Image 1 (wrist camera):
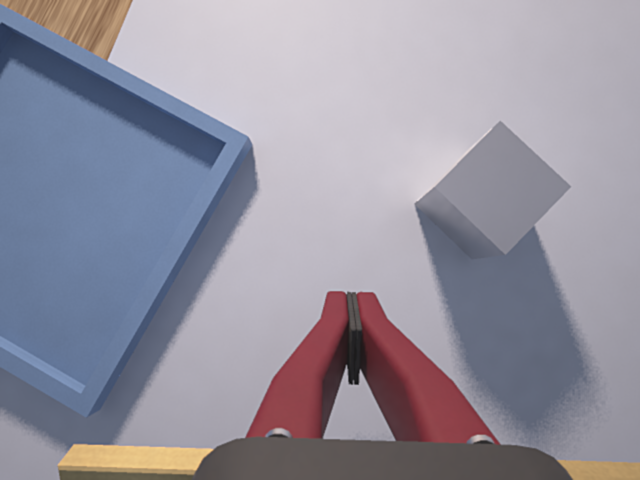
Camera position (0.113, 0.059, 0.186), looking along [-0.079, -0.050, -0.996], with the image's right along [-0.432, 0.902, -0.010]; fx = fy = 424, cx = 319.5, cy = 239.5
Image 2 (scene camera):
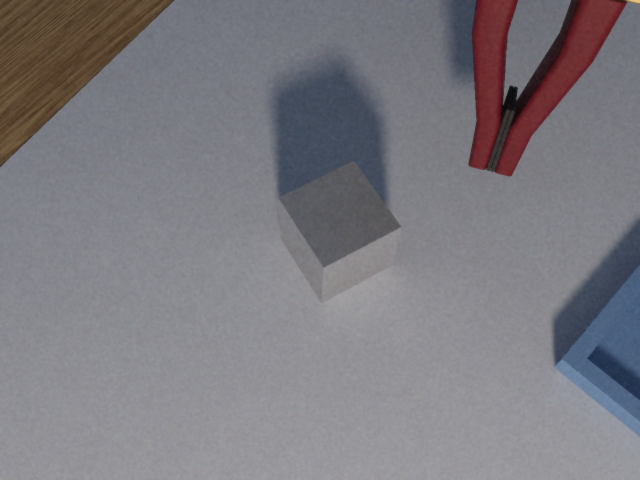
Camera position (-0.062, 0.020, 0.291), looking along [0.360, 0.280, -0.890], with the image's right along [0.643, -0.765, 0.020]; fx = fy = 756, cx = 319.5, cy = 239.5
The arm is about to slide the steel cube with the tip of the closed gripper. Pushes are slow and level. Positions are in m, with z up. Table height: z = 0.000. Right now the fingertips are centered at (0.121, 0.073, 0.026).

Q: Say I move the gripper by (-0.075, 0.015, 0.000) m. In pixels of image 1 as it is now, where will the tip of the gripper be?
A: (467, 154)

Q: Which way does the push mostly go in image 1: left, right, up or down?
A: up

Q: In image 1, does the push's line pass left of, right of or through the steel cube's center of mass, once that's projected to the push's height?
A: Left of it

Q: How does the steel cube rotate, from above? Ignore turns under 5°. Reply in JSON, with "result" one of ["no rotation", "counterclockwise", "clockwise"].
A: {"result": "clockwise"}
